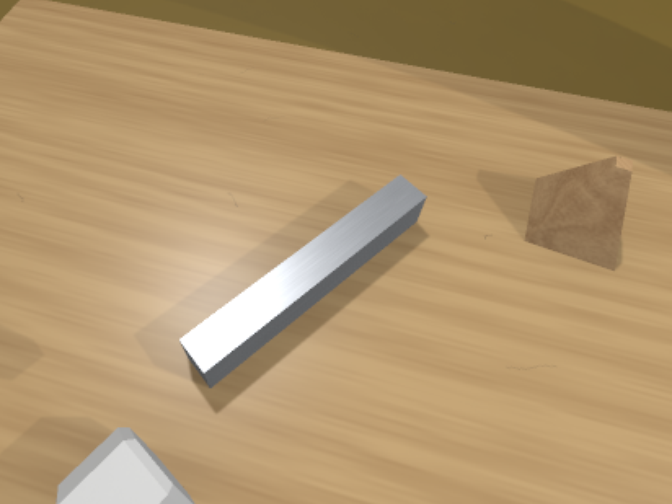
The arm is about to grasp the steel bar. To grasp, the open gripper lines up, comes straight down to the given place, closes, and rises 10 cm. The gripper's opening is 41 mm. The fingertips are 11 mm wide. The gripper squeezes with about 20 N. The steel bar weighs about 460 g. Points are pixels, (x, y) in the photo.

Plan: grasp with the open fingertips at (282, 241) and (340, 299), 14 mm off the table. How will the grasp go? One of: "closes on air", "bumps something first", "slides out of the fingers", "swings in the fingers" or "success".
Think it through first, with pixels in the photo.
Way in: clear.
The fingers overlap it by 10 mm from their tips.
Width at the pads: 17 mm
Once gripped, the pads press on it head-on.
Weight: about 460 g
Center of mass: (312, 273), 1 mm horizontally from the middle of where it's gripped
The pads can hold that.
Answer: success
